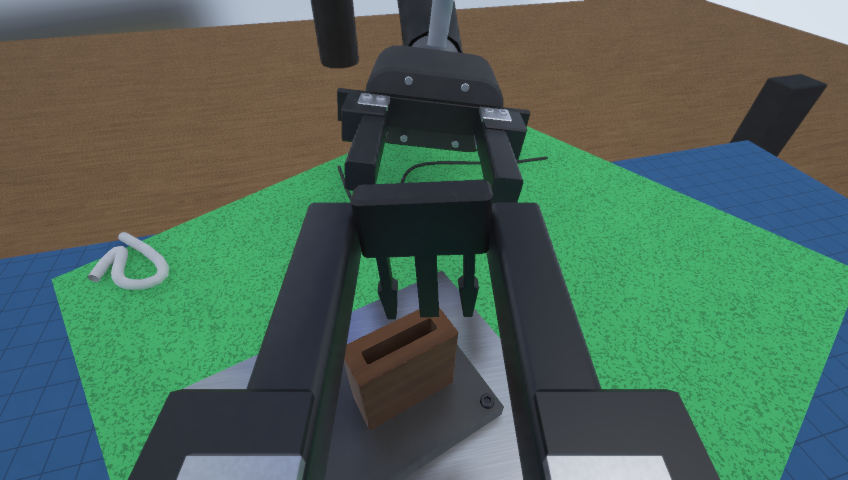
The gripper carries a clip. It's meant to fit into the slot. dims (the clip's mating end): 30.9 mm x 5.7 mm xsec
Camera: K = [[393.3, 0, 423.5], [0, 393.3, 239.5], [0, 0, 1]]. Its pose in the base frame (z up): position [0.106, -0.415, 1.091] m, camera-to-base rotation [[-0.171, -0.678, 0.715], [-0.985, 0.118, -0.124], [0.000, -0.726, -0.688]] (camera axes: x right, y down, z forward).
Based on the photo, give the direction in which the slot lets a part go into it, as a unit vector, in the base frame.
[0.00, 0.00, -1.00]

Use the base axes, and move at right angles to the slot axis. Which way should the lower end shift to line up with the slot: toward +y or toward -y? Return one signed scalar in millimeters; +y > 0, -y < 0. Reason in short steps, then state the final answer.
Move to the right ≈ -10.8 mm, along [-0.13, -0.99, 0.00]
Move further from the camera ≈ 8.6 mm, along [0.99, -0.13, 0.00]
y: -10.8 × -0.99 + 8.6 × -0.13 = 9.6 mm
=> 9.6

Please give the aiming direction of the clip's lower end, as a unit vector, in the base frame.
[-0.04, -0.05, -1.00]

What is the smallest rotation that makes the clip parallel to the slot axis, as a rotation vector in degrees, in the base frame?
[3, -2, 0]

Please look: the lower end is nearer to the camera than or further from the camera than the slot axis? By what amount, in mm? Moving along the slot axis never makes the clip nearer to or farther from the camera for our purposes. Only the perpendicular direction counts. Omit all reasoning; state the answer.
8.6 mm nearer

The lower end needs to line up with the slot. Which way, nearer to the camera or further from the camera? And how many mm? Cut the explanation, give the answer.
8.6 mm further

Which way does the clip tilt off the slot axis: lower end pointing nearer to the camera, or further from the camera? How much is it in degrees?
2° nearer

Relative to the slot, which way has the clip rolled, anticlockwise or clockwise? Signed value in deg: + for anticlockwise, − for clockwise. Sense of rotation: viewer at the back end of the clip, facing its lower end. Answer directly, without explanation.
-31

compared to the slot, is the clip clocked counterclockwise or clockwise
clockwise

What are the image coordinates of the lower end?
(429, 311)

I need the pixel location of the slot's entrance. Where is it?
(400, 340)

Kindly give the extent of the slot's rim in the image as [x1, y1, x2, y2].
[360, 317, 438, 365]

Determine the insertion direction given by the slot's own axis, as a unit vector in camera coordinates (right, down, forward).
[0.00, 0.73, 0.69]

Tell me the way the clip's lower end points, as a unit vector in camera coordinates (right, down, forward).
[0.05, 0.75, 0.66]

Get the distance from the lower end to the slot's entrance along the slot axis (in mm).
30.0

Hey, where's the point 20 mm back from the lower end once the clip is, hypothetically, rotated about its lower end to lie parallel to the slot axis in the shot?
(430, 270)

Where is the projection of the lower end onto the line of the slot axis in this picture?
(396, 291)

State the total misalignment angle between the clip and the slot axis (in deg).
4
